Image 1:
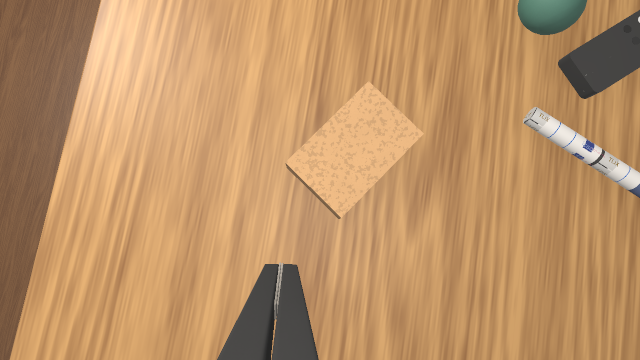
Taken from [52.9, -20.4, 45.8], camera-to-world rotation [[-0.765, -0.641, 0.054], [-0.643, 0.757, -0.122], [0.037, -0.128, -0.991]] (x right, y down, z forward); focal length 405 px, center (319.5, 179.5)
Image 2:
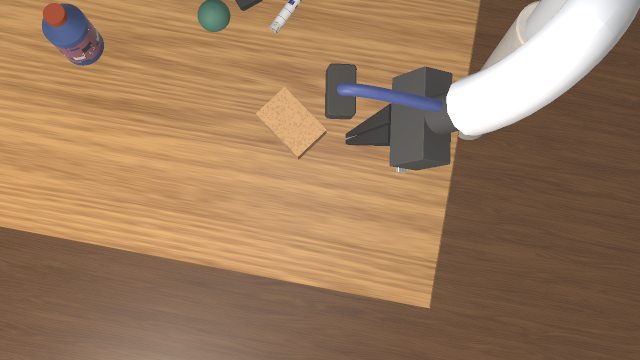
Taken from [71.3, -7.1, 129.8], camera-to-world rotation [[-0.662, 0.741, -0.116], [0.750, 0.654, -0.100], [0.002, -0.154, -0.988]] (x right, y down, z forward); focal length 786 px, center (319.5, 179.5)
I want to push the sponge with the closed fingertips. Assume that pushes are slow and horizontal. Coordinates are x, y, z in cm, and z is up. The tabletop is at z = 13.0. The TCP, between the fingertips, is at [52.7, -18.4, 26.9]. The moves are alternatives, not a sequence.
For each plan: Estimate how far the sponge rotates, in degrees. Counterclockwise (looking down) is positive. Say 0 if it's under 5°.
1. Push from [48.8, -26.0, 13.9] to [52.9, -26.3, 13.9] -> -17
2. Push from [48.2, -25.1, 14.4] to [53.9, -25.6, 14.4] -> -26
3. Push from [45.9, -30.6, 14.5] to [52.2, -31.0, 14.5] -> 16
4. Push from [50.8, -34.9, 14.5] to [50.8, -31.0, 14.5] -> -17
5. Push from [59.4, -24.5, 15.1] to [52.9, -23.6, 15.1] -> 43
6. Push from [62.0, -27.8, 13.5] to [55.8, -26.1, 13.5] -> 31
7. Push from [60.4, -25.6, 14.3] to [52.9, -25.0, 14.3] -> 48
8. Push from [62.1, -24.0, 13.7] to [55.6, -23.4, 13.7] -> 24
